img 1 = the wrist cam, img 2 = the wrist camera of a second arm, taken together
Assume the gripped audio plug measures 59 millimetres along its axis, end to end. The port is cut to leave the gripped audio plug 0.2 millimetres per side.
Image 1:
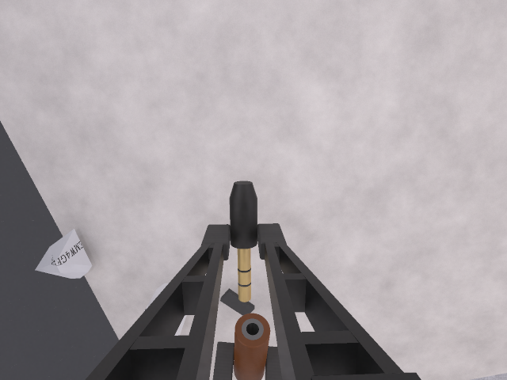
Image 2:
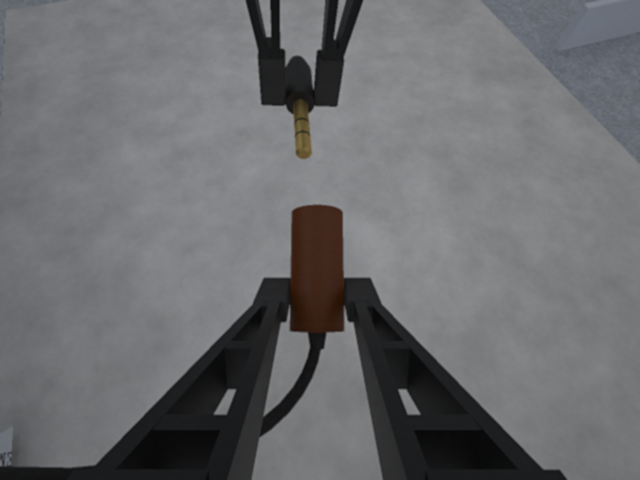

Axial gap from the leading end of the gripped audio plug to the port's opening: 23 mm
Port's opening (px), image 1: (252, 329)
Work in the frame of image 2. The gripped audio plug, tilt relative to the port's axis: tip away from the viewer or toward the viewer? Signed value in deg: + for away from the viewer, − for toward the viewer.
-19
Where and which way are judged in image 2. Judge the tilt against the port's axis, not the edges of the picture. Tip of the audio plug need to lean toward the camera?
No
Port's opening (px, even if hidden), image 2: (317, 212)
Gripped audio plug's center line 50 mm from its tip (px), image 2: (298, 75)
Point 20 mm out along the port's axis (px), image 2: (317, 162)
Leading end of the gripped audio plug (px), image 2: (303, 155)
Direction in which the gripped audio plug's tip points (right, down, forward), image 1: [0.01, 0.97, 0.23]
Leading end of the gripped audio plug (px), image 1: (244, 299)
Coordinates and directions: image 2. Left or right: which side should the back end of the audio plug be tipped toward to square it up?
Right
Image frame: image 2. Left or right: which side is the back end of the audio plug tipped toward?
Left
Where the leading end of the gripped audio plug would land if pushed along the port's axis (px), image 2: (303, 212)
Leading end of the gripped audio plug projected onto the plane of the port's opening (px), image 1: (243, 326)
